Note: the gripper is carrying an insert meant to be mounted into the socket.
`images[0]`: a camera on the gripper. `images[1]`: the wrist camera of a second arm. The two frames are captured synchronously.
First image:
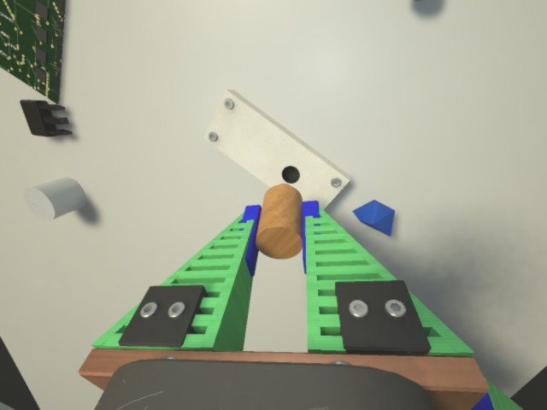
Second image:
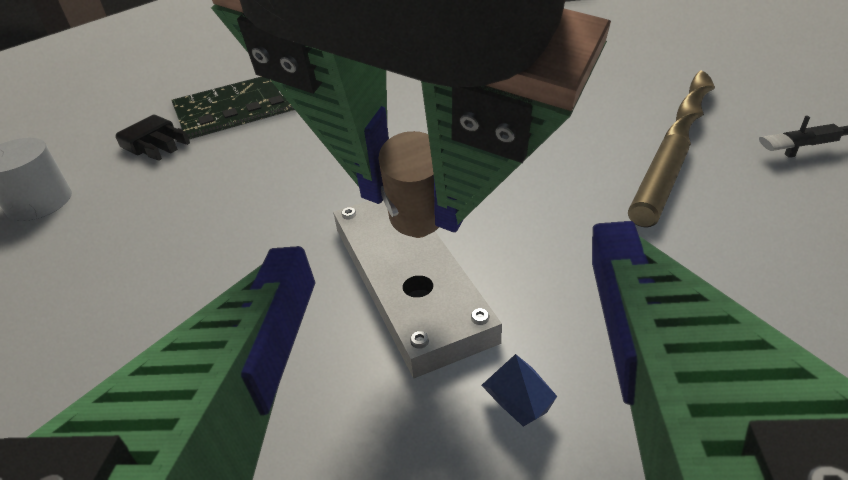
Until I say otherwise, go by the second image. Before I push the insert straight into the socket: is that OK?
No. Swing the insert's back end 17° away from the camera, pivoting on its tip. Move the insert 2 mm left and 1 mm away from the camera. Then push it straight in.
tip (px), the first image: [283, 191]
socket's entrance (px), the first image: [290, 174]
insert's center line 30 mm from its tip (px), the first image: [280, 233]
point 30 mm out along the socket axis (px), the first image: [278, 192]
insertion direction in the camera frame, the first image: [0.26, -0.40, 0.88]
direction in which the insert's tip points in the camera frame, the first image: [0.08, -0.62, 0.78]
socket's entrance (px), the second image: [417, 286]
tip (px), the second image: [418, 225]
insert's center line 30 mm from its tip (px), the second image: [412, 169]
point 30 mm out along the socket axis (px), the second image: [411, 223]
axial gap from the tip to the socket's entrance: 29 mm
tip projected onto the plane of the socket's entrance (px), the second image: [424, 287]
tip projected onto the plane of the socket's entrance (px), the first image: [294, 174]
